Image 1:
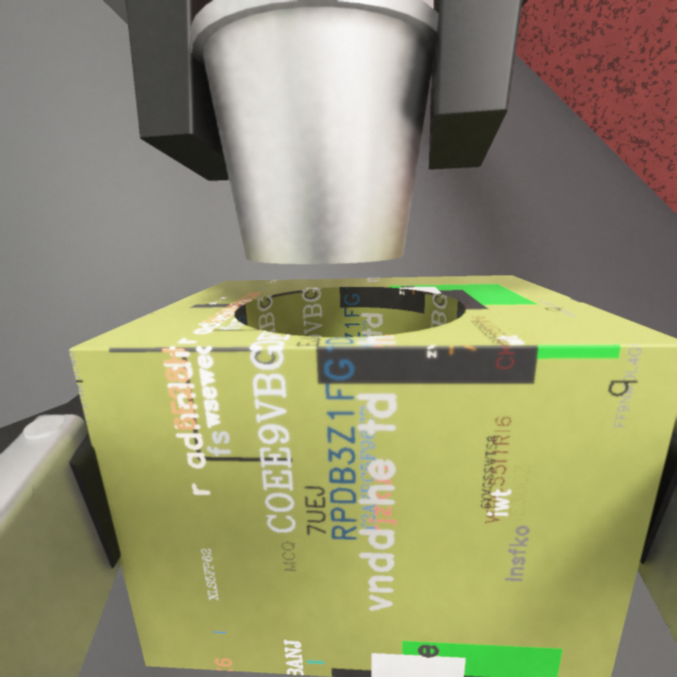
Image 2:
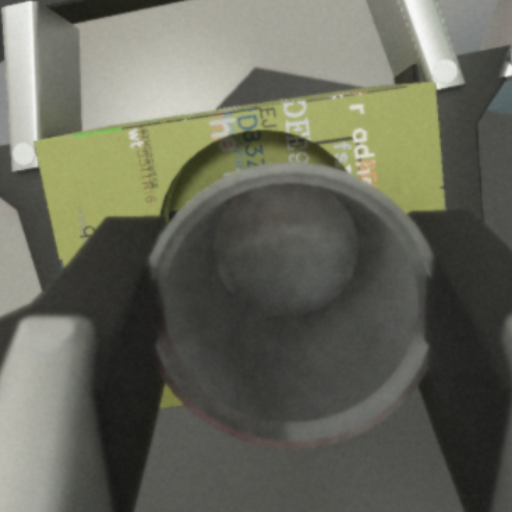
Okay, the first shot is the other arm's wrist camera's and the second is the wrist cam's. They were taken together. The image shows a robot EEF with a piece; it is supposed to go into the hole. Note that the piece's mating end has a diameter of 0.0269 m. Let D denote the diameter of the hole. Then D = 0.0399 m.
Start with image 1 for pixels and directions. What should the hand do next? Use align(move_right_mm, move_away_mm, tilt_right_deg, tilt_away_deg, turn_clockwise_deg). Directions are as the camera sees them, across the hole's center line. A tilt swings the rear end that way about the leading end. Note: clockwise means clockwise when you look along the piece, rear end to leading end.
align(3.9, -0.8, -1, 0, 0)
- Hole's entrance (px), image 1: (348, 305)
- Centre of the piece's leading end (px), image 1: (325, 255)
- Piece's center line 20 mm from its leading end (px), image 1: (321, 127)
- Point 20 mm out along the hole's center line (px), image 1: (346, 184)
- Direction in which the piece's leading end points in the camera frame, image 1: [0.02, 0.96, 0.29]
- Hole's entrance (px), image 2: (262, 235)
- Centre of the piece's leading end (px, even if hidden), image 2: (285, 247)
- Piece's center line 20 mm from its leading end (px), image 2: (288, 285)
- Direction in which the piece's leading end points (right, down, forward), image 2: [0.05, -0.20, 0.98]
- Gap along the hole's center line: 0.9 cm
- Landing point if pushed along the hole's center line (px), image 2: (283, 235)
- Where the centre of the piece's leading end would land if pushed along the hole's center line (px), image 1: (327, 304)
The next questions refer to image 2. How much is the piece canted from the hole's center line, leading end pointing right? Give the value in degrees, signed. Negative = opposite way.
0.6
